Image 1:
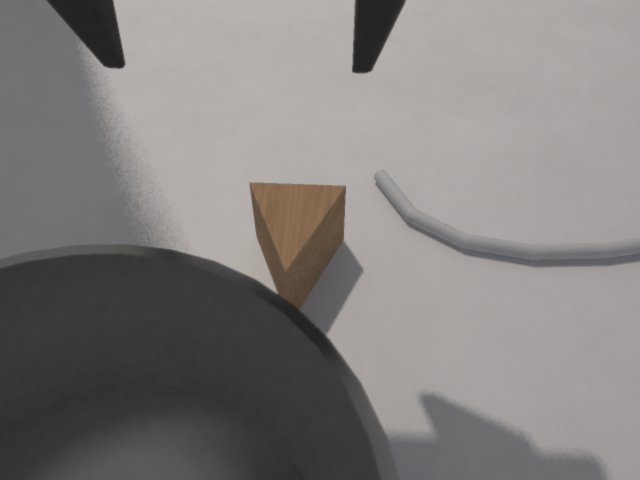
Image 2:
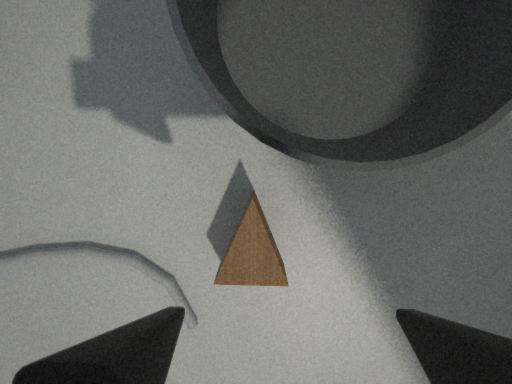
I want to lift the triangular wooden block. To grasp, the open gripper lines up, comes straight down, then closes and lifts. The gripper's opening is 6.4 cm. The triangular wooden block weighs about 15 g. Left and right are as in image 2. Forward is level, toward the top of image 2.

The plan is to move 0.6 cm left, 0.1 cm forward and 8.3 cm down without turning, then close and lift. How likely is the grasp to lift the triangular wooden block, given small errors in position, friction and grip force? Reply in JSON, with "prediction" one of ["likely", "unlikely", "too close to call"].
{"prediction": "likely"}

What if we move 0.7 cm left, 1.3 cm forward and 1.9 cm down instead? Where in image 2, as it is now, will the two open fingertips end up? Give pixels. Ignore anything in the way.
(175, 248) and (355, 250)

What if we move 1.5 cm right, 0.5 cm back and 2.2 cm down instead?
(238, 292) and (409, 294)
